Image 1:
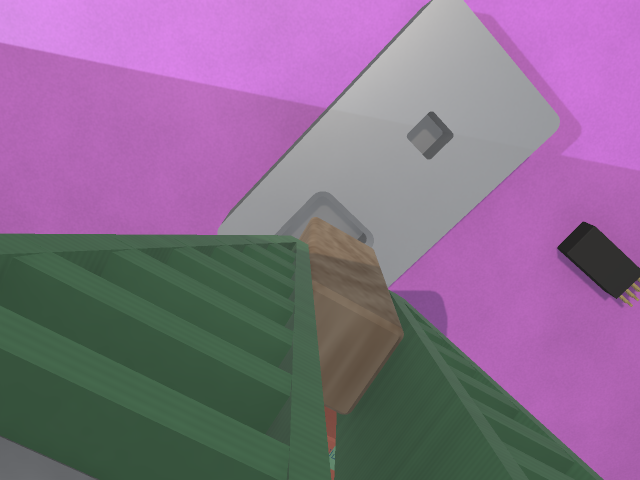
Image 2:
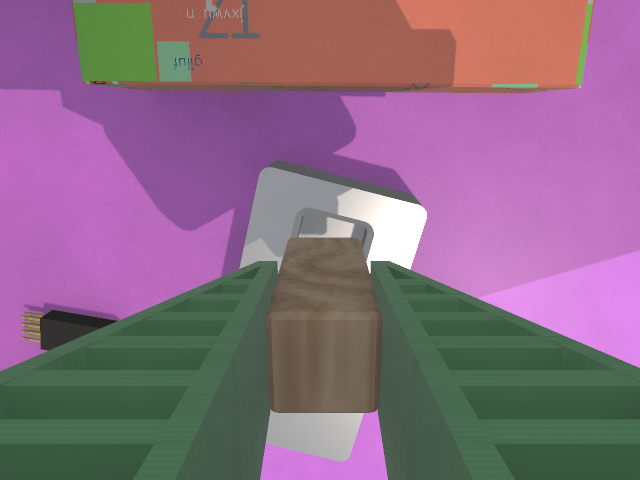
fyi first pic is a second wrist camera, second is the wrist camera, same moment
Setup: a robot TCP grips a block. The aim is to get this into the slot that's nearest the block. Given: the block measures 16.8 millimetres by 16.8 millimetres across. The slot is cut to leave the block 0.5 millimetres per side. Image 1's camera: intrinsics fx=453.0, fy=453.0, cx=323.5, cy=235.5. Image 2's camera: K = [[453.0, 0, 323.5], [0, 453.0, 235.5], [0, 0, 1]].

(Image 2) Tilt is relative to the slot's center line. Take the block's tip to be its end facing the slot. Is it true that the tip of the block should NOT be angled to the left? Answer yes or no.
yes

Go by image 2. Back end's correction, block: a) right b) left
b

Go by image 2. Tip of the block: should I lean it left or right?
Right.

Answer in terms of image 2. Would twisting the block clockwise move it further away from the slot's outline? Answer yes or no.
No

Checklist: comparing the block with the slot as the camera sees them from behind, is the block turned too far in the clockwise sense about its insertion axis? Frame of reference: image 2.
No
